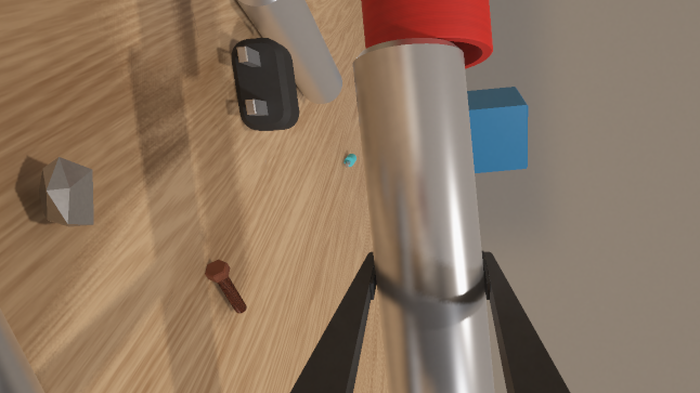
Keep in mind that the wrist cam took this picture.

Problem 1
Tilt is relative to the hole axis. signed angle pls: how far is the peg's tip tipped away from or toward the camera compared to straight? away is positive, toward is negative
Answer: -2°
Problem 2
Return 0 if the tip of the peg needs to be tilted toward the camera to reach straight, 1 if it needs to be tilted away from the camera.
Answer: 1
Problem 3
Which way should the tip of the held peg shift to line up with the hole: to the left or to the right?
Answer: right
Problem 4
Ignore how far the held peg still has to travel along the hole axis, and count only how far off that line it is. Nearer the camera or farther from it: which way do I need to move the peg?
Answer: Farther from it.
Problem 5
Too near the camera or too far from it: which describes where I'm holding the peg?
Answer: Too near the camera.
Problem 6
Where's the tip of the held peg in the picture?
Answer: [407, 53]
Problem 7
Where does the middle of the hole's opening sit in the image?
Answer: [430, 59]
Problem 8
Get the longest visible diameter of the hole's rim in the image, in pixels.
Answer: 106 px
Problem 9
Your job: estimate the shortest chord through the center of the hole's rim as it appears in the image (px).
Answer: 31 px
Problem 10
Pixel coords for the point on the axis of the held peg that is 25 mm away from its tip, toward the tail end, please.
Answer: [416, 146]
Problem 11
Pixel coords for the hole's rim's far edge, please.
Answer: [430, 73]
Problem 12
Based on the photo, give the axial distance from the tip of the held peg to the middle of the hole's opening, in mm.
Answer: 0.6 mm
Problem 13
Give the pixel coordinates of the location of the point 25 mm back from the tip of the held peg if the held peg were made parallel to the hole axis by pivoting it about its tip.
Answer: [415, 145]
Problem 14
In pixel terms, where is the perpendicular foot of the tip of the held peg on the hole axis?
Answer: [430, 61]
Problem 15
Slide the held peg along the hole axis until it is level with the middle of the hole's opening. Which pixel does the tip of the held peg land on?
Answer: [407, 50]
